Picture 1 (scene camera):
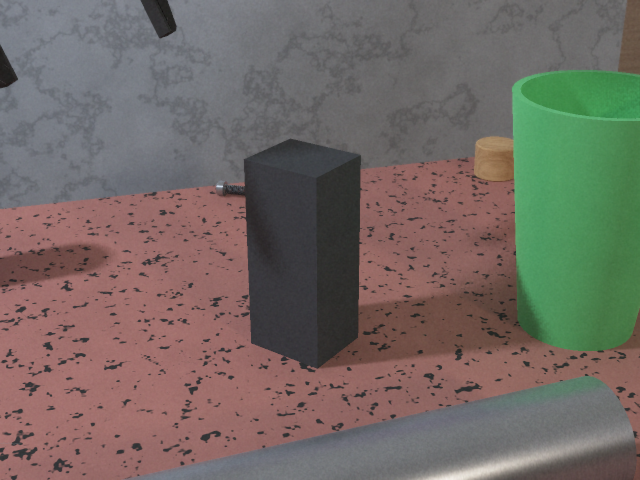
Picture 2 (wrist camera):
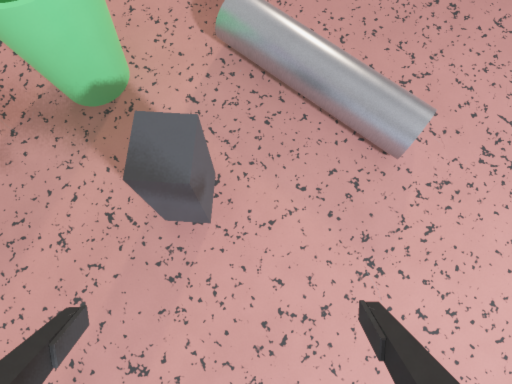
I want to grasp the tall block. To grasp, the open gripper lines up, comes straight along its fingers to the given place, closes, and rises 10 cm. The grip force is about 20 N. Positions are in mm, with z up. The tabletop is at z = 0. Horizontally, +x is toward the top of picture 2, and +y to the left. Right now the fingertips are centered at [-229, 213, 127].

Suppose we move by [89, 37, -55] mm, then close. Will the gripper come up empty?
No

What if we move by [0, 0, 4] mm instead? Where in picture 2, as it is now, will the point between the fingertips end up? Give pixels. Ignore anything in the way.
[222, 312]

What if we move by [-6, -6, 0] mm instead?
[242, 332]

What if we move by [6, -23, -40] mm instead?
[284, 295]

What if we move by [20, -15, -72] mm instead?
[263, 269]

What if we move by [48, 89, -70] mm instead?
[71, 217]

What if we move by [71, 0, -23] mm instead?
[232, 141]

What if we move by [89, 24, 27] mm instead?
[150, 26]
